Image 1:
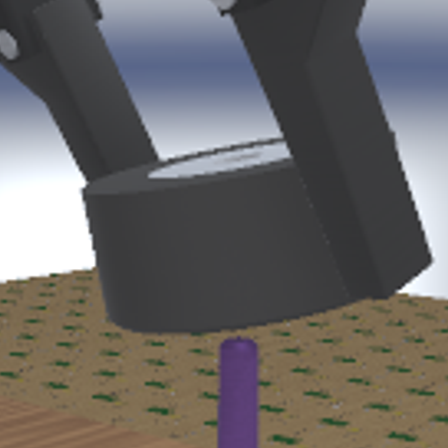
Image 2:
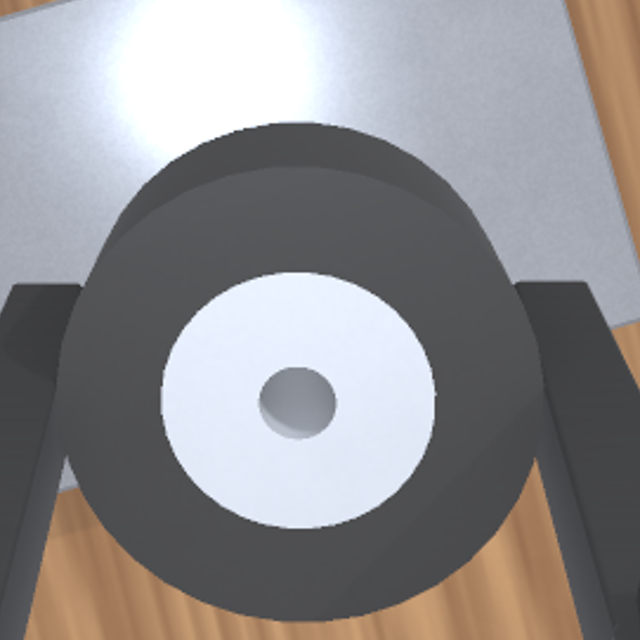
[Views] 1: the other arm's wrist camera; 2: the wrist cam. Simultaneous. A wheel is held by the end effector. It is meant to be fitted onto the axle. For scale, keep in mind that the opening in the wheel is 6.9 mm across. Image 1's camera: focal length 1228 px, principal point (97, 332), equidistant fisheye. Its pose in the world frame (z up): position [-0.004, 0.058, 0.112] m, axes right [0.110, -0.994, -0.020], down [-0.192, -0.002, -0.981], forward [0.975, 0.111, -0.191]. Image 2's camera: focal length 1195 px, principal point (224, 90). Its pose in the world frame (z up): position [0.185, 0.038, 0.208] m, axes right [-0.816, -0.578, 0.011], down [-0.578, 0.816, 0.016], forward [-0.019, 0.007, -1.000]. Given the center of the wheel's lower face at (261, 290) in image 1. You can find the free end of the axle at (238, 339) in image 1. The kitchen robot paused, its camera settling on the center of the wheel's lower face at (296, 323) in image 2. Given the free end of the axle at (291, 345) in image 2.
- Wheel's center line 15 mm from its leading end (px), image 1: (241, 183)
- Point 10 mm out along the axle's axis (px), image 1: (238, 266)
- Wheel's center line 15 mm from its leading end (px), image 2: (297, 386)
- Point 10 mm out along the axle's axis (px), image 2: (297, 368)
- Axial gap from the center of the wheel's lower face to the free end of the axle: 6 mm
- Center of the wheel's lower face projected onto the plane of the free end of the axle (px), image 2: (292, 311)
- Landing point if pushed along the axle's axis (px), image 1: (261, 336)
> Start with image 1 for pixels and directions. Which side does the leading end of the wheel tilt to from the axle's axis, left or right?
Right
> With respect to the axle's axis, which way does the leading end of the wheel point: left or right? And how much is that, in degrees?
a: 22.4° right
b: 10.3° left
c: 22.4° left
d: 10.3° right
d
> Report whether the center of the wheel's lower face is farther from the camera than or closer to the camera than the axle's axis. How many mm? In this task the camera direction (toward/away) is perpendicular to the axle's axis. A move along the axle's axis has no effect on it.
Farther, 2 mm
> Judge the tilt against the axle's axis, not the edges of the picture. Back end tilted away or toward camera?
toward
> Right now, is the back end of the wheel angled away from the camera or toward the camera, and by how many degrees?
Toward the camera, 2.9 degrees
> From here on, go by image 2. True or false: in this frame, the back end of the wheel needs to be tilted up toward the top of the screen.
True
